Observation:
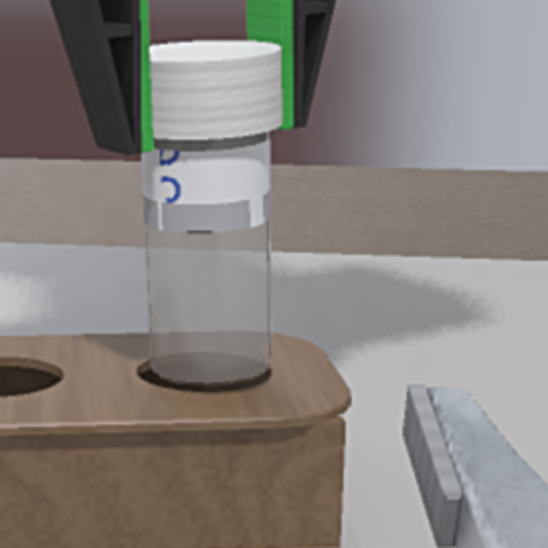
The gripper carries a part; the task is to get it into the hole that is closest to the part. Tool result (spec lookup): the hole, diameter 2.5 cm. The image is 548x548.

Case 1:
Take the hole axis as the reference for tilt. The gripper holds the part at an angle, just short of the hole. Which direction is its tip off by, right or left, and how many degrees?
Right, 2 degrees
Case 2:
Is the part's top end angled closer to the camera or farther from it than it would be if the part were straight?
It's angled closer to the camera.
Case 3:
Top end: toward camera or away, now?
toward
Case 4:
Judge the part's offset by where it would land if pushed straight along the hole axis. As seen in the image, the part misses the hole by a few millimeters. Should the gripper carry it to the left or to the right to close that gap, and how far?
To the left, 1.3 mm
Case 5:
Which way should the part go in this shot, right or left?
It should go left.
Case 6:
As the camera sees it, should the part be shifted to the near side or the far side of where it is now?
the far side
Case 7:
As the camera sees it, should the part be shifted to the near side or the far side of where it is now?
the far side
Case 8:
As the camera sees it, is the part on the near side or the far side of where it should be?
the near side
